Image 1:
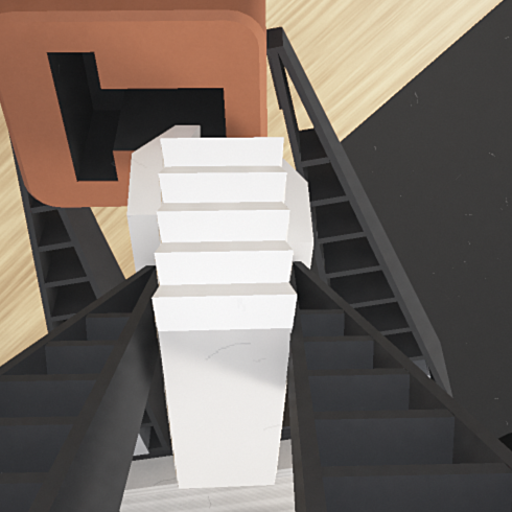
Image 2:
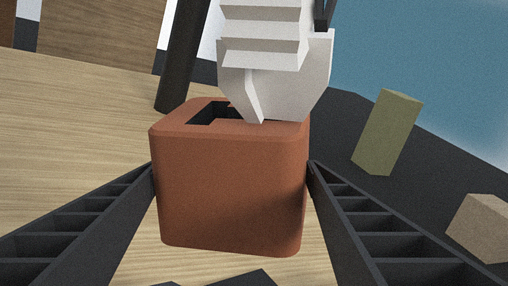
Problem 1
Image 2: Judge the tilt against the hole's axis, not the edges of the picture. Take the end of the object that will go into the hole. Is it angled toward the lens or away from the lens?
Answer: Away from the lens
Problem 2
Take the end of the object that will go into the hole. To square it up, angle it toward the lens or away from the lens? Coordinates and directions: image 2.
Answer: Toward the lens
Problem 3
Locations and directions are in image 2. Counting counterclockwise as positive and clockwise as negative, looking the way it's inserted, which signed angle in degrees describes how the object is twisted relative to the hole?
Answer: -2.4°
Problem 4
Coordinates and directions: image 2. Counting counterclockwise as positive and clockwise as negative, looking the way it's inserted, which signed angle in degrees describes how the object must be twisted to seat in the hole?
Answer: 2.4°
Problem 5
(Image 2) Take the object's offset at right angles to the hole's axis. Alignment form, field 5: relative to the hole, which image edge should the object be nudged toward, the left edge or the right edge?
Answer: Left edge
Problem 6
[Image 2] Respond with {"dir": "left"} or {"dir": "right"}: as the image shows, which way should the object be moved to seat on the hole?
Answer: {"dir": "left"}
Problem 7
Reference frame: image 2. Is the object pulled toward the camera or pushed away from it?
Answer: pulled
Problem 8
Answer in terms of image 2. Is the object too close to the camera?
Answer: Yes.
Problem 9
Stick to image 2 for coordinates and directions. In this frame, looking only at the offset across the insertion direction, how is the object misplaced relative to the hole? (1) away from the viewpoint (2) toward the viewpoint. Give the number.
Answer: 2
